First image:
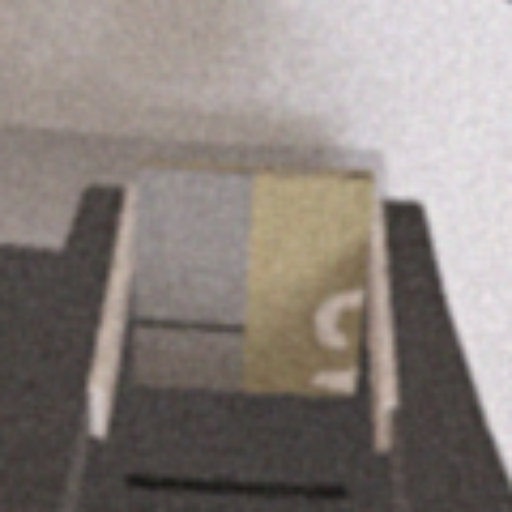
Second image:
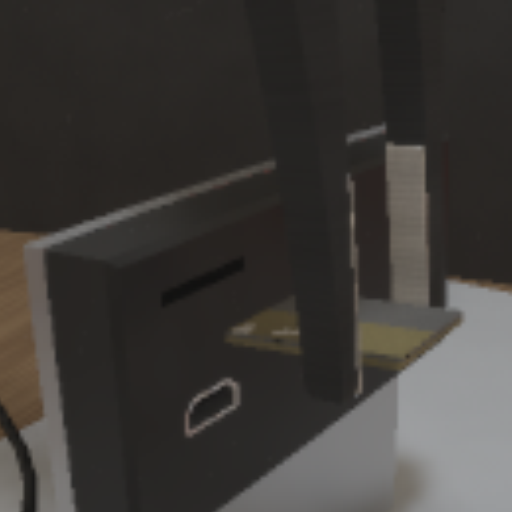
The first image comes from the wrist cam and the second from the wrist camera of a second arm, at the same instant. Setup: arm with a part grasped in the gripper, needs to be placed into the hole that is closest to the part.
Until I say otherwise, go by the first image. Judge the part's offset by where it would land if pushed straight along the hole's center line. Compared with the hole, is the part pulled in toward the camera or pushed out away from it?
Pushed out
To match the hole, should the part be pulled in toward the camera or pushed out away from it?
Pulled in
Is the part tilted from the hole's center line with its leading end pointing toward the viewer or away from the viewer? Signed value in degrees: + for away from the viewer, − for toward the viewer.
4
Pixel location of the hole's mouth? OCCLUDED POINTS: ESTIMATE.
(236, 488)
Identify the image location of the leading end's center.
(243, 386)
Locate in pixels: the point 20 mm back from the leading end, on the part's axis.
(250, 257)
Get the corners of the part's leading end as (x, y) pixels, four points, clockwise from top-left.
(135, 373), (352, 383), (353, 395), (133, 385)
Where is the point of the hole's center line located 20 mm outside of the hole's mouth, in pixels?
(246, 364)
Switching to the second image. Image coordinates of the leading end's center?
(266, 315)
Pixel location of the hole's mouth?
(205, 280)
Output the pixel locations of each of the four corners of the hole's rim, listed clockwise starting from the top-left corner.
(161, 293), (244, 256), (244, 269), (162, 307)
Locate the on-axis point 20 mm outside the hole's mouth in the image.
(299, 298)
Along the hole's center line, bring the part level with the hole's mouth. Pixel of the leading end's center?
(206, 303)
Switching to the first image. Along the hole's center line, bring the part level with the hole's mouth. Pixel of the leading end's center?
(237, 464)
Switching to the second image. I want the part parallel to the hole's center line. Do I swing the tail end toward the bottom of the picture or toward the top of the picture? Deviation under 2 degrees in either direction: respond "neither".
Down
